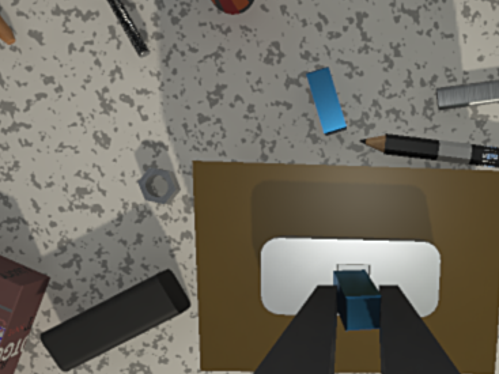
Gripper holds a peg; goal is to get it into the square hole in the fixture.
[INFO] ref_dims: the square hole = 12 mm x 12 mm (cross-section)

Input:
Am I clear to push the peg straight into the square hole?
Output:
Not yet. Tilt the peg's back end 10 degrees left and 8 degrees up in the image, pivoting on its leading end. Shift the peg 1.3 mm right and 1.5 mm down in the image. Then guide it straight in.

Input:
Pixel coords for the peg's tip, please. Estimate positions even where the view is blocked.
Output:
(348, 284)

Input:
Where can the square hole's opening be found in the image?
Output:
(353, 280)

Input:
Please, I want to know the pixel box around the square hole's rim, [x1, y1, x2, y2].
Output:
[337, 264, 369, 296]

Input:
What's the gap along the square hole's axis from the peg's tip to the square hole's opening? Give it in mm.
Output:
Hard to tell when looking along the axis: roughly 9 to 32 mm. A look from the side would settle it.

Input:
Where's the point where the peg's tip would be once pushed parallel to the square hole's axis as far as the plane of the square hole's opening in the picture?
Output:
(349, 276)

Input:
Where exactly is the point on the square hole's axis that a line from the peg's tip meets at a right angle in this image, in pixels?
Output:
(352, 288)
